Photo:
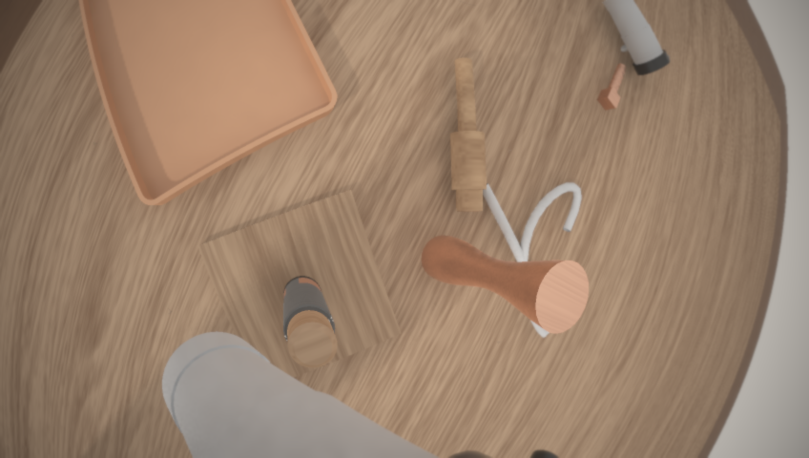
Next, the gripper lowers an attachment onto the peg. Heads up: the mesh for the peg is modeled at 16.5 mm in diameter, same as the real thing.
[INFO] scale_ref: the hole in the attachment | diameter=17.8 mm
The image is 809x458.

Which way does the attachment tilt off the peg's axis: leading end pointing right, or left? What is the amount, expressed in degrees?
left, 29°

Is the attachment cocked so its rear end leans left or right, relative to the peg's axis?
right
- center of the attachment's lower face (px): (214, 383)
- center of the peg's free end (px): (313, 347)
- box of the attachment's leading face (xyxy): [162, 331, 262, 430]
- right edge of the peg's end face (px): (332, 349)
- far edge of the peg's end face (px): (311, 365)
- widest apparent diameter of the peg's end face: 38 px
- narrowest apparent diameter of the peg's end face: 35 px
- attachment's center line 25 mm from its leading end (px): (260, 438)
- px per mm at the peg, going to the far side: 2.8
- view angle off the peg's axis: 23°
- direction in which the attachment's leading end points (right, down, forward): [-0.74, -0.08, 0.66]
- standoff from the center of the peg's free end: 30 mm
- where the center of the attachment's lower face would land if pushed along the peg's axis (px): (230, 339)
